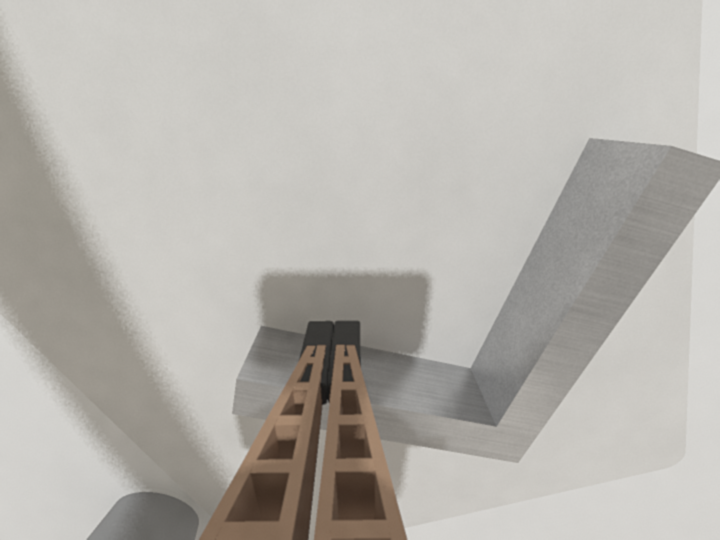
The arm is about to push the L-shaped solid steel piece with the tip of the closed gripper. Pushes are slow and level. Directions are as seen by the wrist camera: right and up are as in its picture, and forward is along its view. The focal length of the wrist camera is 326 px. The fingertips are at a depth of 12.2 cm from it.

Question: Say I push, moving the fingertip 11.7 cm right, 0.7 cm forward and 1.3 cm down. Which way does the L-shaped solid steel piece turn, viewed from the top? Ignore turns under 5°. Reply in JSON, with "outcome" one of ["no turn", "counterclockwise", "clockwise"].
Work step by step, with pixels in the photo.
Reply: The push goes from [334, 329] to [632, 358].
In the photo, it goes mostly right.
The center of mass is at [462, 350]. Projected to the push's height, it's at [466, 360].
The push's line passes above the center of mass.
Pushing right, above the center of mass, turns it clockwise.
Answer: {"outcome": "clockwise"}

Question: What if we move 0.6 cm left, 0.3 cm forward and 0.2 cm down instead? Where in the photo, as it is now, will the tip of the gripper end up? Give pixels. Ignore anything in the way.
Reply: [318, 334]

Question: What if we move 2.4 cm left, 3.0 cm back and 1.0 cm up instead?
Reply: [239, 313]

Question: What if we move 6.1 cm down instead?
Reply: [334, 490]

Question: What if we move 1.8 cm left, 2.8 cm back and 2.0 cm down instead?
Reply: [265, 414]

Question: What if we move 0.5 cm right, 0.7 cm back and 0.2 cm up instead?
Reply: [348, 328]
